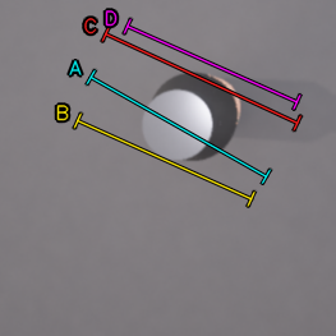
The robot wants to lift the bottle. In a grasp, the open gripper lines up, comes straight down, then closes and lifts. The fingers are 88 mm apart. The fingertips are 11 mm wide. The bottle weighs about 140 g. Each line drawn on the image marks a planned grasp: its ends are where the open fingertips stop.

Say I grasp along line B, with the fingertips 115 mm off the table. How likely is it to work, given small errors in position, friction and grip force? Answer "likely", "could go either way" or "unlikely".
unlikely
